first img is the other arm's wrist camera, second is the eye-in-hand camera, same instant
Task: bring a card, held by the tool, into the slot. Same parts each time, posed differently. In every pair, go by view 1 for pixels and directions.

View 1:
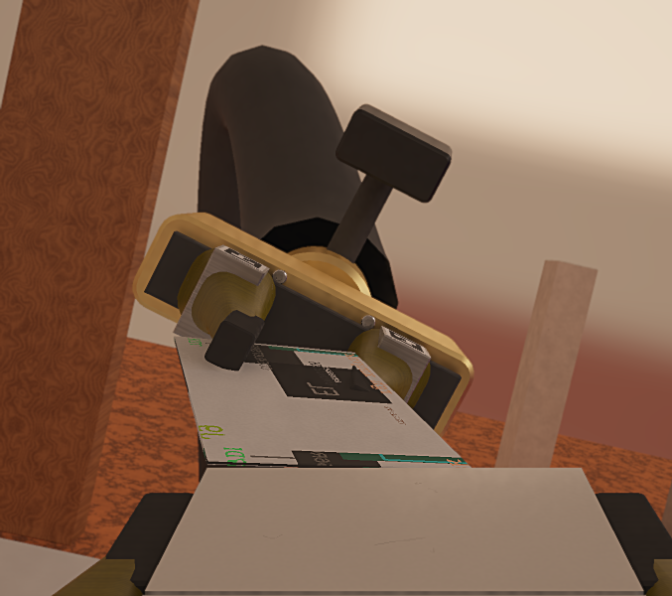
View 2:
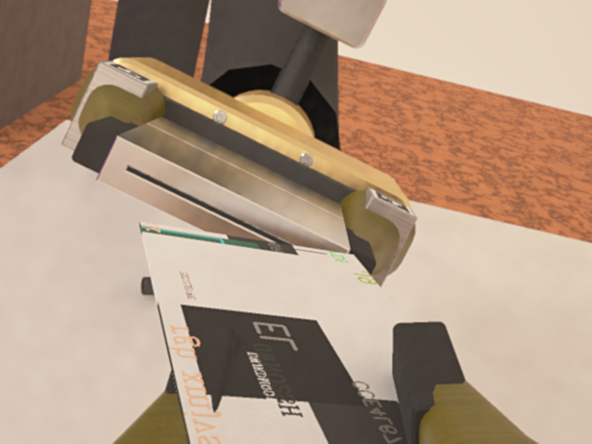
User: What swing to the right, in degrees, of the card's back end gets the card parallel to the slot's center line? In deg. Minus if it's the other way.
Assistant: 19

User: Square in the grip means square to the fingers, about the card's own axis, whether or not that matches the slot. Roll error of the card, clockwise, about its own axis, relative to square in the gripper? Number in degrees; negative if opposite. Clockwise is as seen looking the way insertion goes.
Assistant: 18
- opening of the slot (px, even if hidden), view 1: (394, 499)
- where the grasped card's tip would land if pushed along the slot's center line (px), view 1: (345, 497)

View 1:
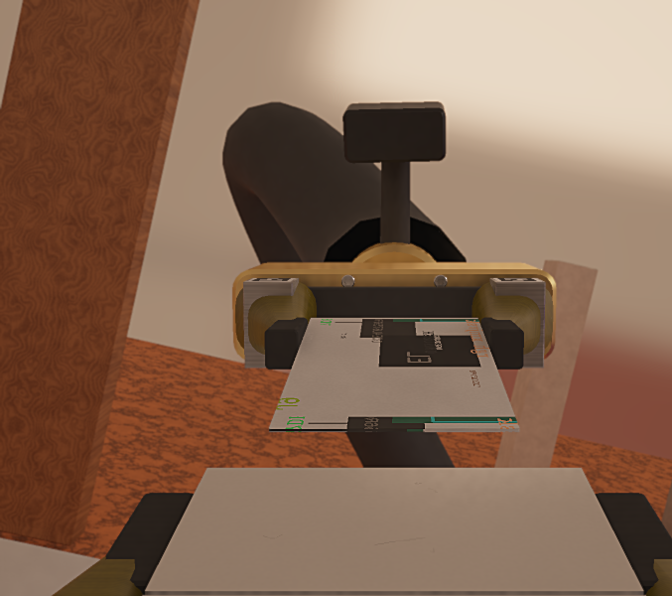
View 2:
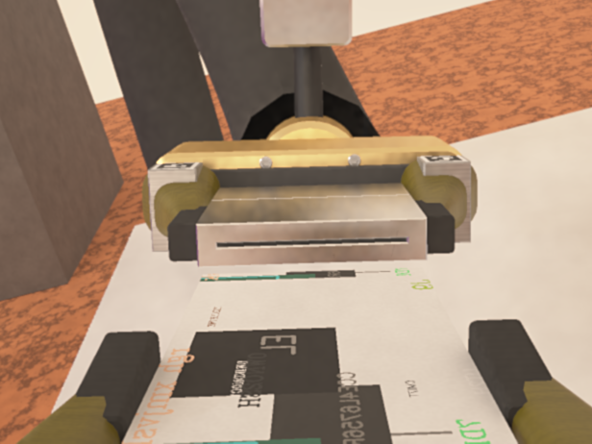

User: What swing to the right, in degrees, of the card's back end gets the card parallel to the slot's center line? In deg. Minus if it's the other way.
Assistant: 0

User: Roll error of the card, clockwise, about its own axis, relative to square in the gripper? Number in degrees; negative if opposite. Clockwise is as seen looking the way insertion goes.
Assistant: 0
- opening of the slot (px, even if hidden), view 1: (394, 499)
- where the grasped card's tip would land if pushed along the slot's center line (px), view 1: (394, 499)

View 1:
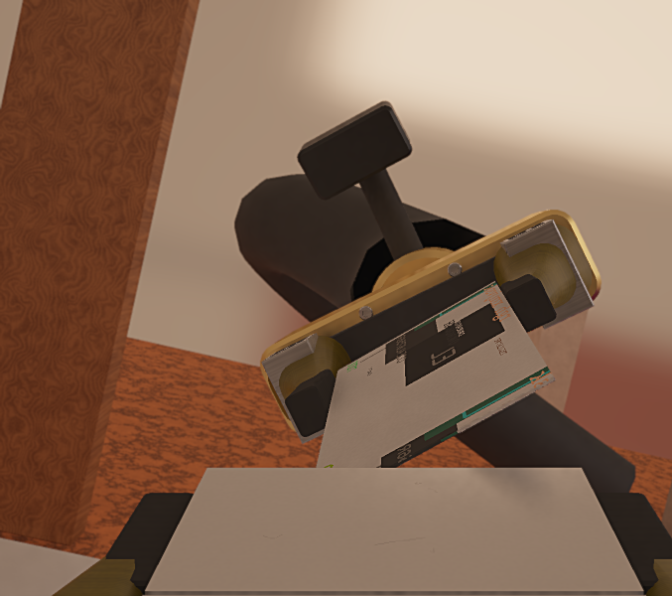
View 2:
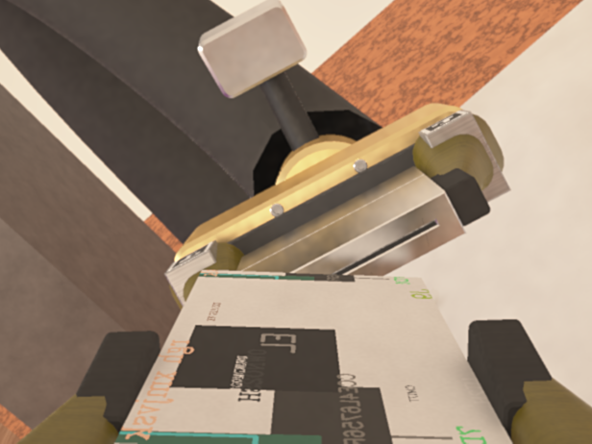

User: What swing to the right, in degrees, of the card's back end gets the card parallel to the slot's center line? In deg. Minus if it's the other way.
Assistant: 0

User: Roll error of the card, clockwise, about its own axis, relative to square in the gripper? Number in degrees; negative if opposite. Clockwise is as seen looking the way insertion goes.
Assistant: 4
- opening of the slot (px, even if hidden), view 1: (394, 499)
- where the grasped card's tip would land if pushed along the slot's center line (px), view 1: (430, 472)

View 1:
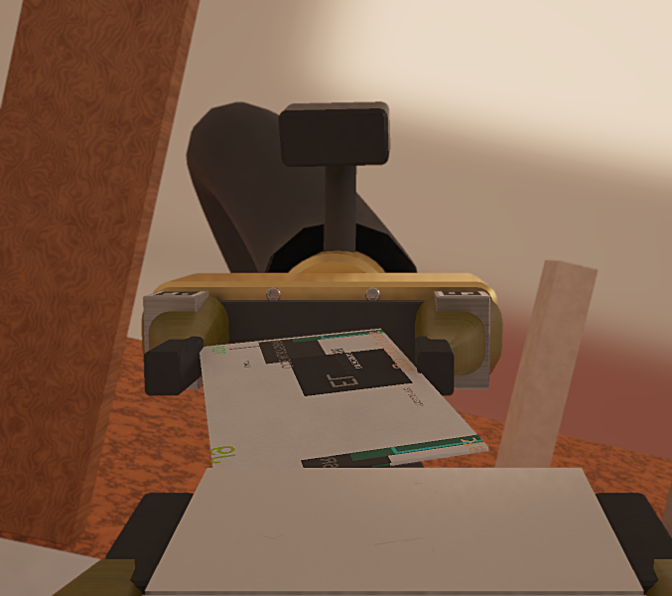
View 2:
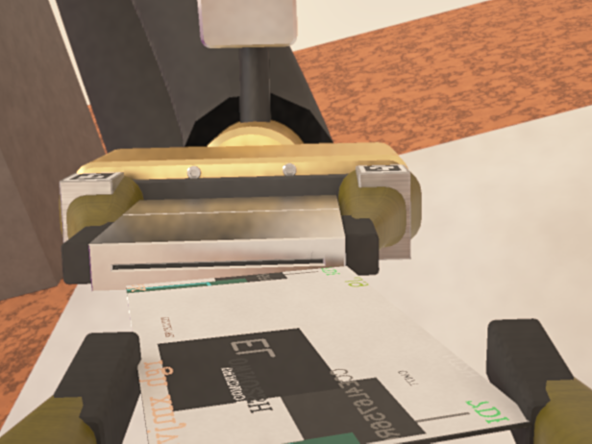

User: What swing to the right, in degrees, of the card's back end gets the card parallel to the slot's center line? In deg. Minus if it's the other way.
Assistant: 16

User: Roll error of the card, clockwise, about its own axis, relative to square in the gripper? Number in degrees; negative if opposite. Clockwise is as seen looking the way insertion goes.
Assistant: 1
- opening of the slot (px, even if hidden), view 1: (394, 499)
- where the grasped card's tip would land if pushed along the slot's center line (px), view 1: (355, 499)

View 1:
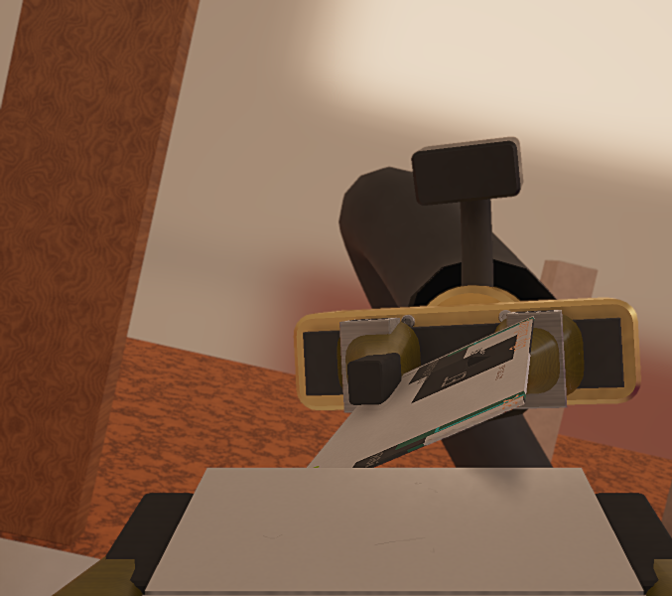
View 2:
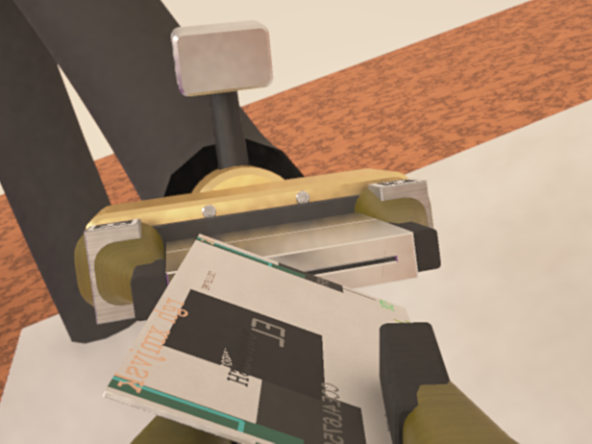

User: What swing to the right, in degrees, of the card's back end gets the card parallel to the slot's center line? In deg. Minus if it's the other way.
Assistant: -11

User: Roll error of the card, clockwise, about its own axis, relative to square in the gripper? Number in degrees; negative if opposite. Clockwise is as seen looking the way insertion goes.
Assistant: 22
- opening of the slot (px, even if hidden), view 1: (394, 499)
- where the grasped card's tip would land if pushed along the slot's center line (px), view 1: (395, 485)

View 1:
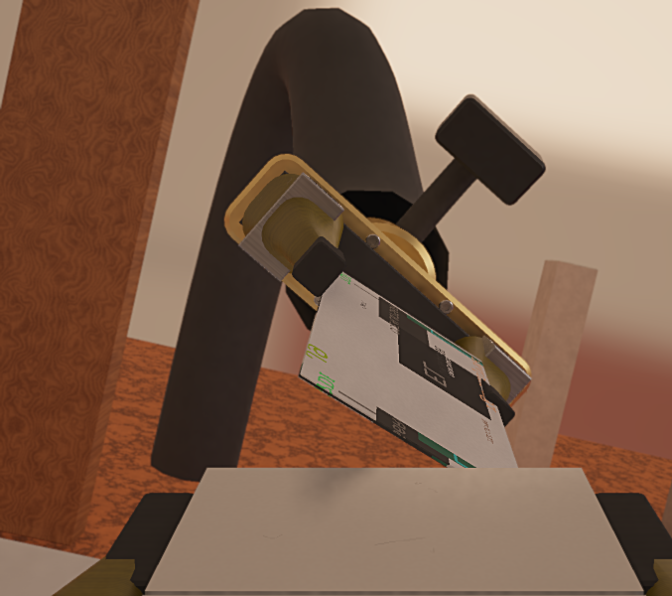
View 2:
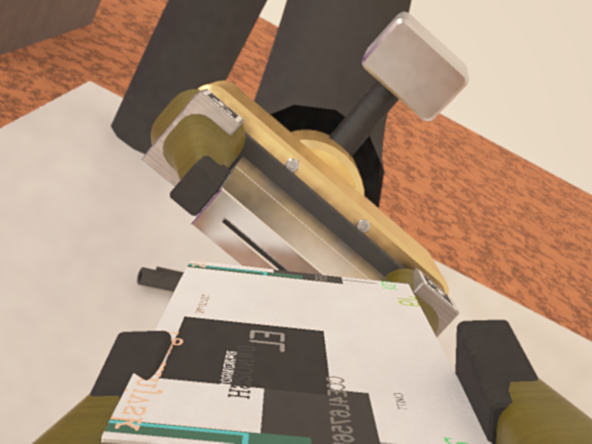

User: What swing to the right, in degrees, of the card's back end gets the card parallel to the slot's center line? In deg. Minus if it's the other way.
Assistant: 1

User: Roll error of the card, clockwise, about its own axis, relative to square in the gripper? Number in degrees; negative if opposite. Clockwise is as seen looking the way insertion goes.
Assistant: 9
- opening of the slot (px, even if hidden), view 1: (394, 499)
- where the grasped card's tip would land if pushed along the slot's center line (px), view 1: (421, 475)
